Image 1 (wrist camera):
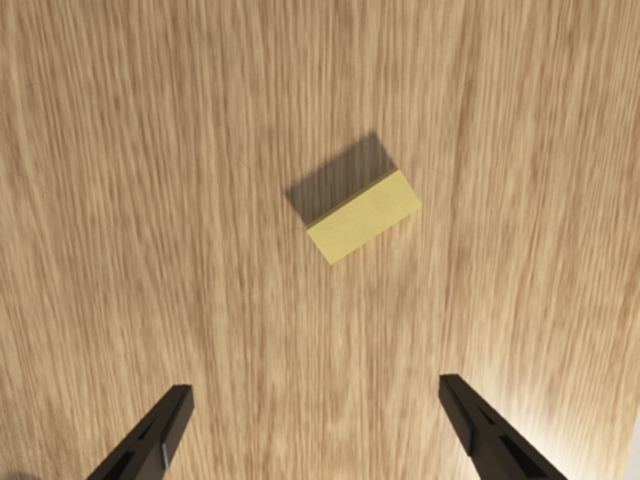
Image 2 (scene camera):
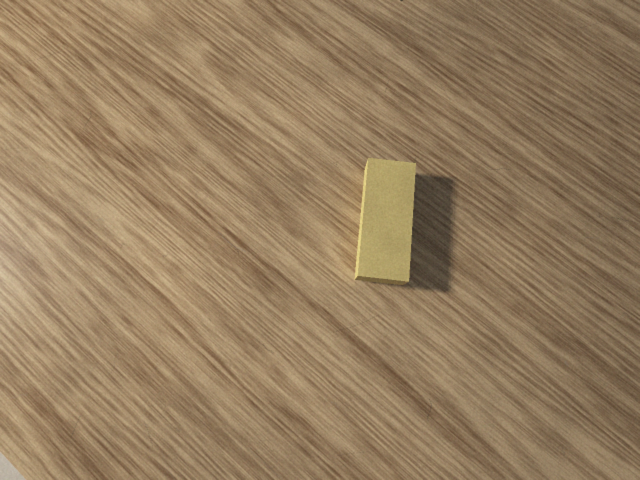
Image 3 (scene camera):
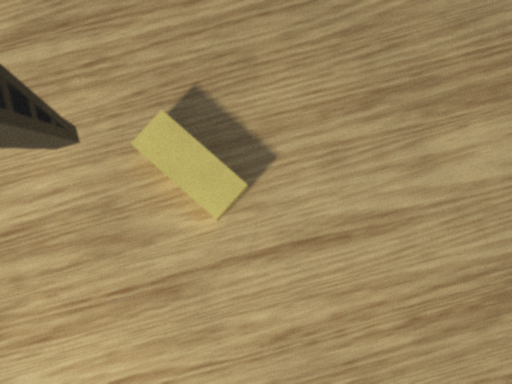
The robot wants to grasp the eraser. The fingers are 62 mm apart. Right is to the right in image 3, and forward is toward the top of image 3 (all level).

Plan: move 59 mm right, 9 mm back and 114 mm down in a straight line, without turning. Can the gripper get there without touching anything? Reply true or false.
true
